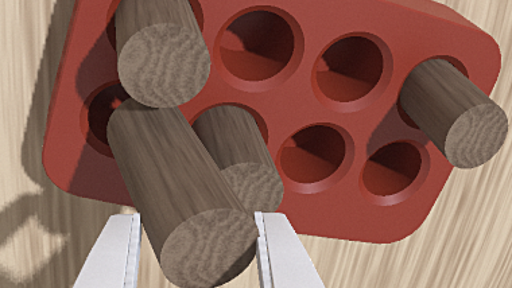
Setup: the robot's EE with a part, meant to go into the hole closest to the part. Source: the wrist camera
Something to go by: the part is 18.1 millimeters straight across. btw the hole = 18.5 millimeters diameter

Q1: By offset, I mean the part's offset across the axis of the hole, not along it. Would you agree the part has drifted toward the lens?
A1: Yes
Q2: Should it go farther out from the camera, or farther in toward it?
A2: Farther out from the camera, 2.2 mm.
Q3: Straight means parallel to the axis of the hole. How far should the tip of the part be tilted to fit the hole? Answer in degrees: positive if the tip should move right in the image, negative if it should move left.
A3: +10°
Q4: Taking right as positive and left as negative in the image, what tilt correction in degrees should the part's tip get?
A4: 10°
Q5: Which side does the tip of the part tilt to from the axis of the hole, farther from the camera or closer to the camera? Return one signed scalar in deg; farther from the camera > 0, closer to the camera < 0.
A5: 0
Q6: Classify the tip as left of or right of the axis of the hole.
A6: Right
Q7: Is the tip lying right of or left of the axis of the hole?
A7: Right
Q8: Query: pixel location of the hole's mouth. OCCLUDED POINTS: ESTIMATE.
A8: [125, 120]
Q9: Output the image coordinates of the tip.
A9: [145, 128]
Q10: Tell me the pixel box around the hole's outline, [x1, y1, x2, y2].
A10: [87, 86, 163, 152]
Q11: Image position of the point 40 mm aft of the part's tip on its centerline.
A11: [200, 232]
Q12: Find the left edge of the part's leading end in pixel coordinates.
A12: [107, 135]
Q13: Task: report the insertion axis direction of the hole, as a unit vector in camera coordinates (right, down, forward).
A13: [-0.13, -0.37, 0.92]
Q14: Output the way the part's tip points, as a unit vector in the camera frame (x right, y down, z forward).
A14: [-0.30, -0.34, 0.89]
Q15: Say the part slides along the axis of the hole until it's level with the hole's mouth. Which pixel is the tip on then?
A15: [142, 111]
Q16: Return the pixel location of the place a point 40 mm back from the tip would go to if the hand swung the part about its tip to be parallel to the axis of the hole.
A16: [160, 239]
